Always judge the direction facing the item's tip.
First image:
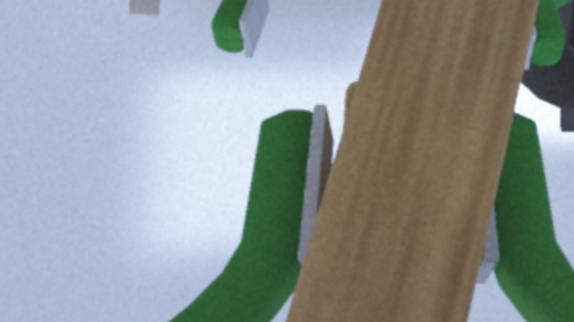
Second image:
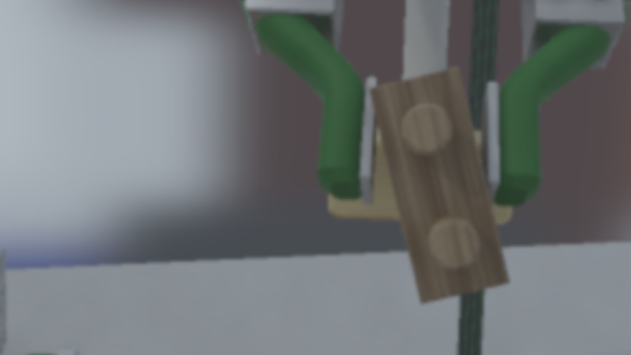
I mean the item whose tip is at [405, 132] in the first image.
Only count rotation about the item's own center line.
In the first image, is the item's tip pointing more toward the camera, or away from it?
Away
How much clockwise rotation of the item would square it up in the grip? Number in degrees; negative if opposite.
16
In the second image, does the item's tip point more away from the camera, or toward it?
Toward
